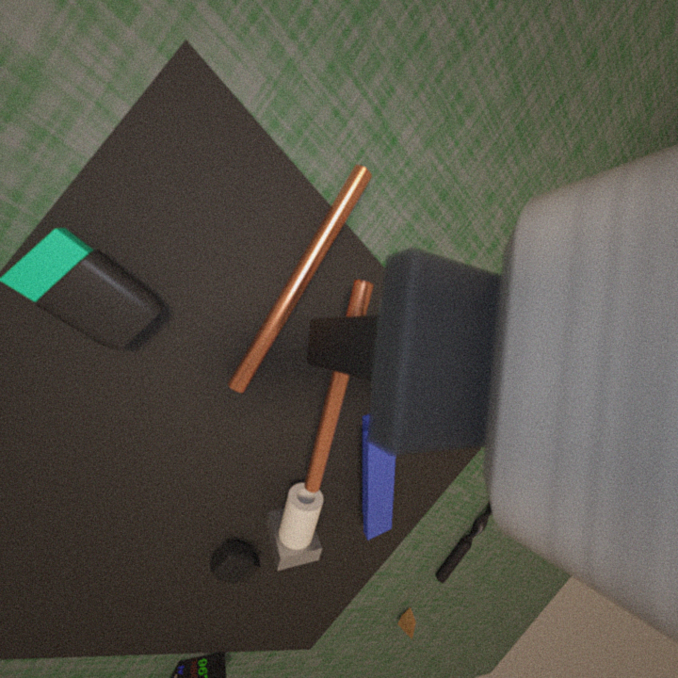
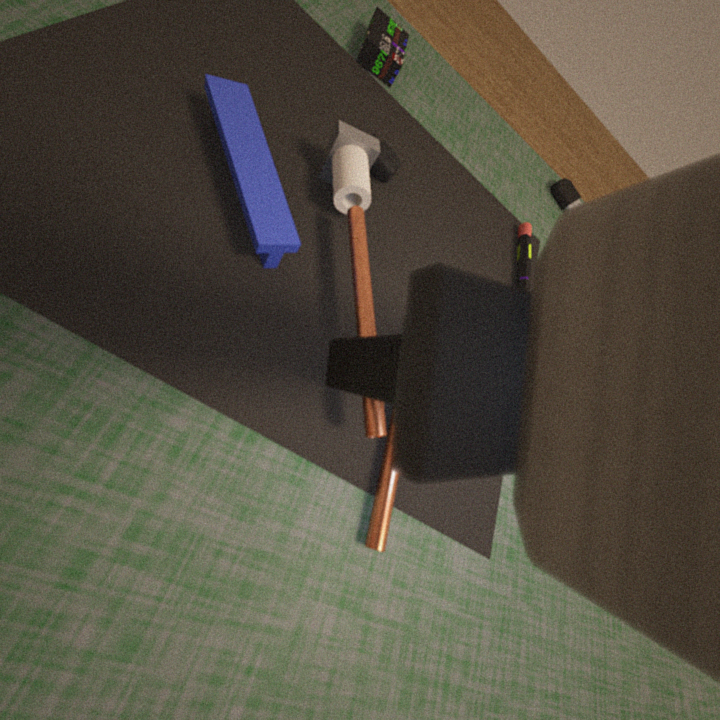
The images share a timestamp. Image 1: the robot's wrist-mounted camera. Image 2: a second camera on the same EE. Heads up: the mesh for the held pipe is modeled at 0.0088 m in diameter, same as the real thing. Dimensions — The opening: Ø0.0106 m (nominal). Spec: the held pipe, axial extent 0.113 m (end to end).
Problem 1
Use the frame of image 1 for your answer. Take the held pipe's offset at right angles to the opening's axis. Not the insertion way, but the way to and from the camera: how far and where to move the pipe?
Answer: 2.3 mm farther from the camera
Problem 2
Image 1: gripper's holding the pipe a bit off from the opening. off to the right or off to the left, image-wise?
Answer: to the right
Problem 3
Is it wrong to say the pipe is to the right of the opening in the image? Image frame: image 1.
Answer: No
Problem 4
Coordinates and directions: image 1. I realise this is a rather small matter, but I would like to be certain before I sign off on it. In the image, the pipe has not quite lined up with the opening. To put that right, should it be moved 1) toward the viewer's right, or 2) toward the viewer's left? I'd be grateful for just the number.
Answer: 2
